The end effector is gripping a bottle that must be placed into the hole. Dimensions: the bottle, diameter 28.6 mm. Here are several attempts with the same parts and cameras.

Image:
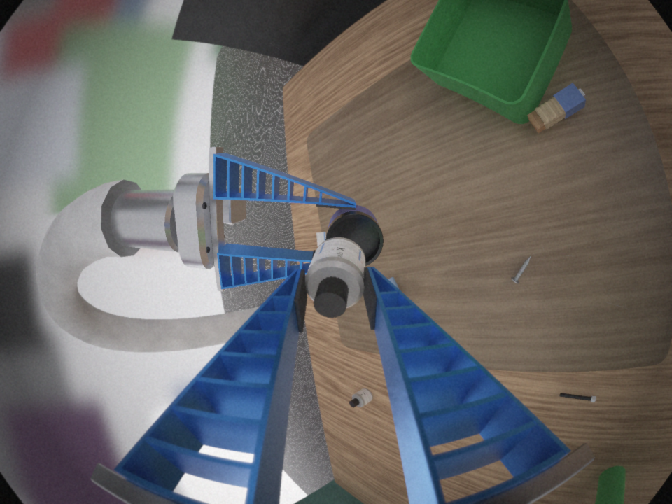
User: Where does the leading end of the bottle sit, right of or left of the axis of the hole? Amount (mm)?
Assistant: 9 mm left
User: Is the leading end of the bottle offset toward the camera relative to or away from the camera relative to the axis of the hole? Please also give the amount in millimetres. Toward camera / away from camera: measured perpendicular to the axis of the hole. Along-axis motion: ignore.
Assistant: 1 mm toward
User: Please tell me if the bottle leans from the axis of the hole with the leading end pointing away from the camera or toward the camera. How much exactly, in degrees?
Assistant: 6 degrees toward
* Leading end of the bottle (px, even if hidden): [340, 258]
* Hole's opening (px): [354, 242]
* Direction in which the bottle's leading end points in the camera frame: [0.12, -0.47, 0.88]

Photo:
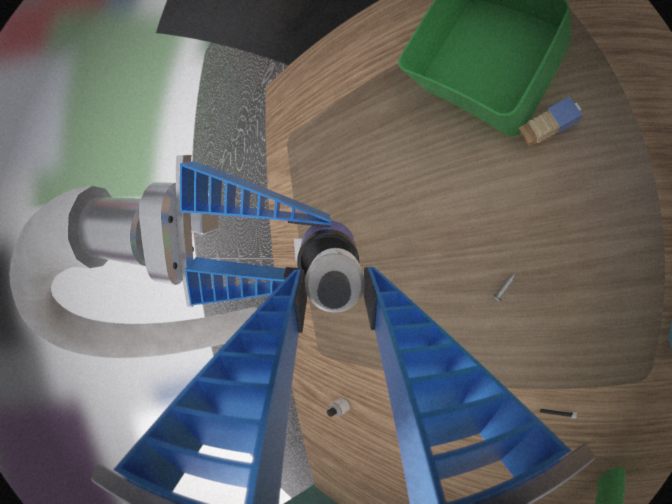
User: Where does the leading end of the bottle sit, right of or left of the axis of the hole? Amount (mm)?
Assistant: 4 mm right
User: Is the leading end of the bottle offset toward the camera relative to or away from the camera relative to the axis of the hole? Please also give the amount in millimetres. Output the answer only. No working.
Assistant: 0 mm
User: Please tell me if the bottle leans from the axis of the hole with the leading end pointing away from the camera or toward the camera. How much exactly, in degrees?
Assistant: 15 degrees away
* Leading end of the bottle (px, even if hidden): [335, 272]
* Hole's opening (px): [328, 263]
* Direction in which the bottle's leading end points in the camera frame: [0.01, -0.13, 0.99]

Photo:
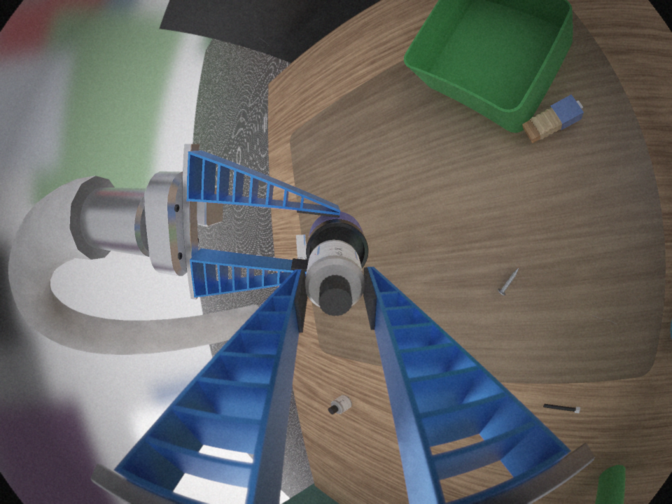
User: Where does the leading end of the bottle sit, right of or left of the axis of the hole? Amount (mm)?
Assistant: 2 mm left
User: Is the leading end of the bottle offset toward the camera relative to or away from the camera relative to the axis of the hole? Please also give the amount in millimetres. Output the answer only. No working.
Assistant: 0 mm
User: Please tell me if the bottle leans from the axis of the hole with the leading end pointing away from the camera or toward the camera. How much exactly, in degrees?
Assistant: 0 degrees
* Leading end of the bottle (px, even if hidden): [334, 262]
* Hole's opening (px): [337, 253]
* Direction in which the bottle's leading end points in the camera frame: [-0.02, -0.38, 0.92]

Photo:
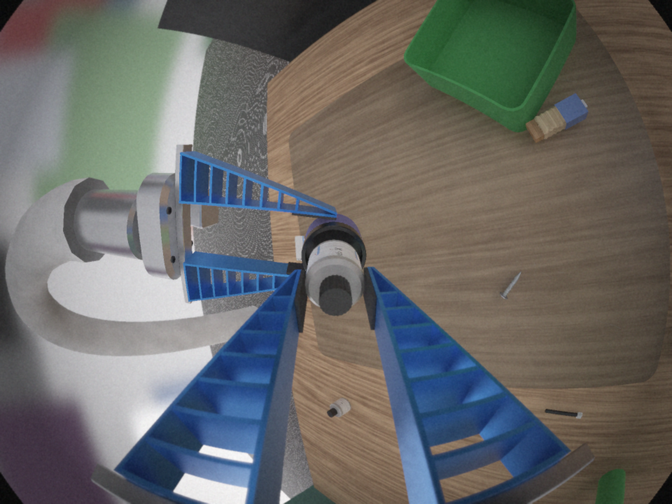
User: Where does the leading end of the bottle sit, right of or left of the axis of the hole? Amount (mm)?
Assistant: 0 mm
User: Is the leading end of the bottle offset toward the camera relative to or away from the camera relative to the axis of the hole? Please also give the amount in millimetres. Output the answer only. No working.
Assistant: 0 mm
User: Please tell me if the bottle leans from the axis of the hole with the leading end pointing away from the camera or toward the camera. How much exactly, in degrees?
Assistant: 0 degrees
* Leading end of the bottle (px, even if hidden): [334, 262]
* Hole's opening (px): [333, 257]
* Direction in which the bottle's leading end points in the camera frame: [-0.02, -0.38, 0.92]

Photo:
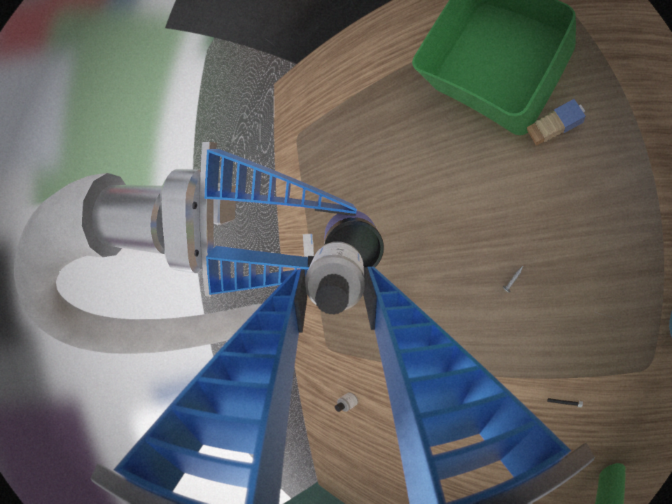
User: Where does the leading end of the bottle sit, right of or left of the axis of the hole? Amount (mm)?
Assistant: 11 mm left
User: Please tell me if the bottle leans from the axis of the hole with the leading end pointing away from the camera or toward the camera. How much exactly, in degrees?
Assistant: 4 degrees away
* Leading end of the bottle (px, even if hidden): [338, 264]
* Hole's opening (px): [354, 250]
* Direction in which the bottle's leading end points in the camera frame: [0.08, -0.32, 0.94]

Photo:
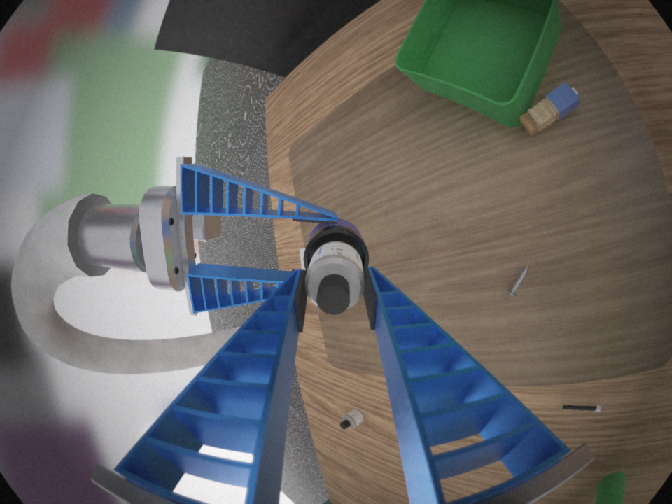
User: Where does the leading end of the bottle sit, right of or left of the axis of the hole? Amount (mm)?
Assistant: 0 mm
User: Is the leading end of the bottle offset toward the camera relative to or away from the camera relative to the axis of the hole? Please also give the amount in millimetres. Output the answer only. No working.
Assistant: 0 mm
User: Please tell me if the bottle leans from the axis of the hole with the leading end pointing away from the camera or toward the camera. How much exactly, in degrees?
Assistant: 0 degrees
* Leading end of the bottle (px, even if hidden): [336, 264]
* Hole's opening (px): [336, 260]
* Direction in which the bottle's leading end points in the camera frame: [0.04, -0.33, 0.94]
